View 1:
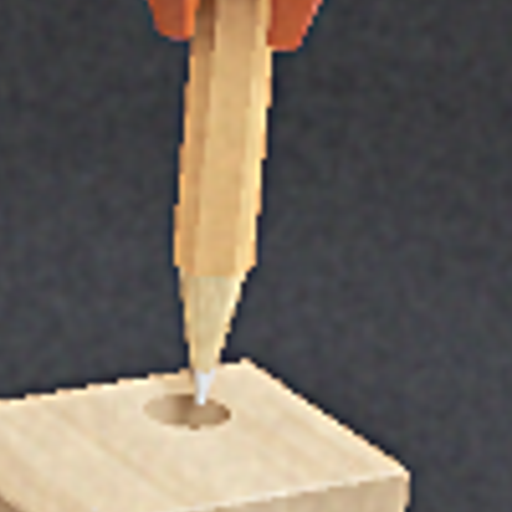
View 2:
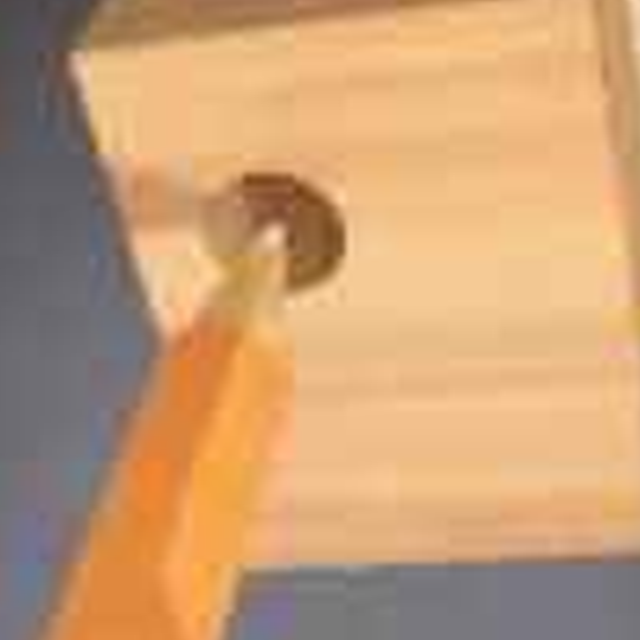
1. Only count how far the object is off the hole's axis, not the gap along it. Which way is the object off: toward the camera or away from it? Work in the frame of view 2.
Toward the camera, 1.3 mm.
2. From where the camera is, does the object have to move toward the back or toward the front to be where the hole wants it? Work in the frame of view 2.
back
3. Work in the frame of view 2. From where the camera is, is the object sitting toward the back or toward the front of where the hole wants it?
front
